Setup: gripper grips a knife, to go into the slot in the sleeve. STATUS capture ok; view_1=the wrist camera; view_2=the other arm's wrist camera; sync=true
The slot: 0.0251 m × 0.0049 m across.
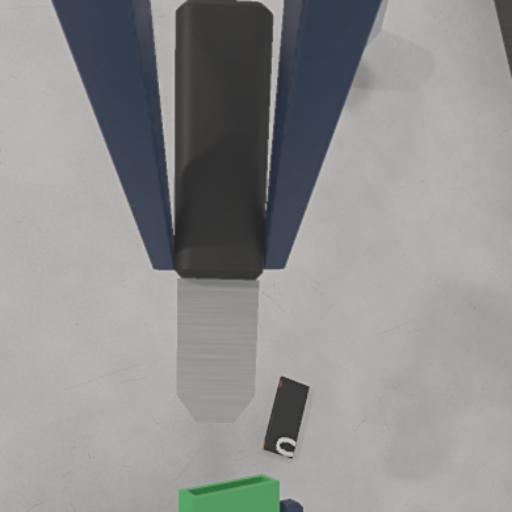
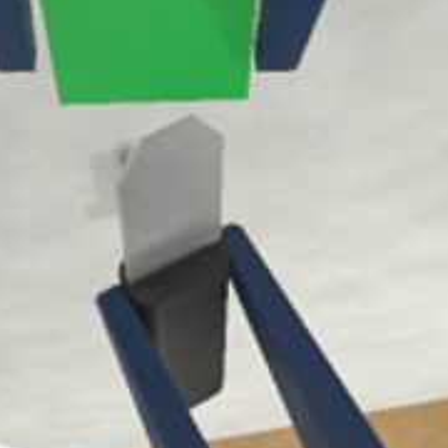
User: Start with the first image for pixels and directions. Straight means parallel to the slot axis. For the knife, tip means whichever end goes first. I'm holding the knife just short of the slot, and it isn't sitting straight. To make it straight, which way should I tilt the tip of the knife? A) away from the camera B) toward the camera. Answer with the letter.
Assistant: B

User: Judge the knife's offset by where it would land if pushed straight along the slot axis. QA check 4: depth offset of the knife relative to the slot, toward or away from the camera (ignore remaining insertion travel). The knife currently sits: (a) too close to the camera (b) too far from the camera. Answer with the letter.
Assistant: b

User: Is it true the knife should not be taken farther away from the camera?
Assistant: Yes

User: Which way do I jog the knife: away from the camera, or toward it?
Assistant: toward

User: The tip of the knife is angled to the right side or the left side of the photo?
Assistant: It is angled to the left side.

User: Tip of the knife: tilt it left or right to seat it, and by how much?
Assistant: Right by 2°

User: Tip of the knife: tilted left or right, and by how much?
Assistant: Left by 2°

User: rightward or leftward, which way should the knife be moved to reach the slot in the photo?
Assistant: rightward
